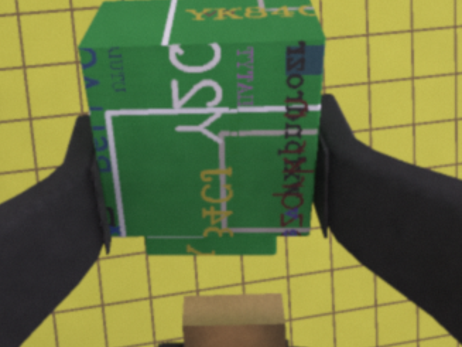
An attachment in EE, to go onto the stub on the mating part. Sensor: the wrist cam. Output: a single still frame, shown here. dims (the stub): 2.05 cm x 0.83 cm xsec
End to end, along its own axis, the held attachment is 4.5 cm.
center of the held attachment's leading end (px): (211,235)
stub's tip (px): (232,309)
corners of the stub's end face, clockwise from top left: (183,295), (281,293), (285,323), (181,326)
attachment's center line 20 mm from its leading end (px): (207,148)
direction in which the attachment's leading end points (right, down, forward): [0.07, 0.88, 0.46]
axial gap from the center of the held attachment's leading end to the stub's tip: 16 mm
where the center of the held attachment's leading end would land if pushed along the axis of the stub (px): (216,296)
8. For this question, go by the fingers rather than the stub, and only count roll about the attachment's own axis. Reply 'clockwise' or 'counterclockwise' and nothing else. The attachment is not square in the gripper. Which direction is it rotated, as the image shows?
clockwise
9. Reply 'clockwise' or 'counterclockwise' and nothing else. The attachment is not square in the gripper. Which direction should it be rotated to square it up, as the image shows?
counterclockwise
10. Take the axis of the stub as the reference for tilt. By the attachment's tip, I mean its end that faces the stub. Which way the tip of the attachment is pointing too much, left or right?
It points too much to the left.
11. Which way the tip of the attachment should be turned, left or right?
It should be turned to the right.
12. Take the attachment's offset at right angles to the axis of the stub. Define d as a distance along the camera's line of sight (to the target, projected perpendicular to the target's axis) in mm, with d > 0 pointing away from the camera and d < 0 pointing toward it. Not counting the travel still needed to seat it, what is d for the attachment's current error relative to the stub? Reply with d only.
4
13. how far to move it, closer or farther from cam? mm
closer, 4 mm
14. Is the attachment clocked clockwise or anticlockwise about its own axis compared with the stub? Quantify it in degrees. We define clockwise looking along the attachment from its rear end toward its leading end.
0°
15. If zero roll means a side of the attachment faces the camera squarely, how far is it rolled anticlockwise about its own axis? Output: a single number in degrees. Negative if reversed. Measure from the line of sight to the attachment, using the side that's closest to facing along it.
-2
